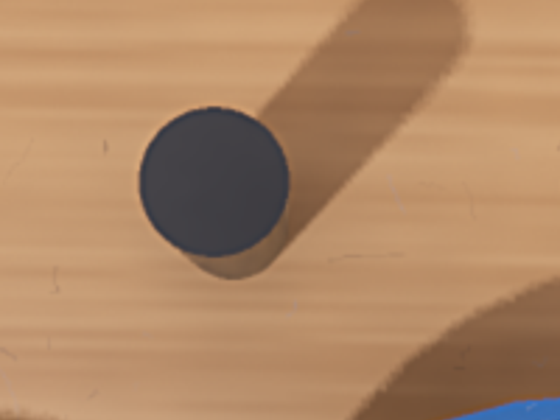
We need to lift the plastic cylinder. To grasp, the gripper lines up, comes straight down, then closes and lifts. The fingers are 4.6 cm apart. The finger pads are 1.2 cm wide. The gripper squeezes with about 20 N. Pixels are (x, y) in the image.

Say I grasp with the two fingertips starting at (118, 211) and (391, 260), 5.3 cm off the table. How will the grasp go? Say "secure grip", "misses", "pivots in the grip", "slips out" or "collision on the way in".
secure grip
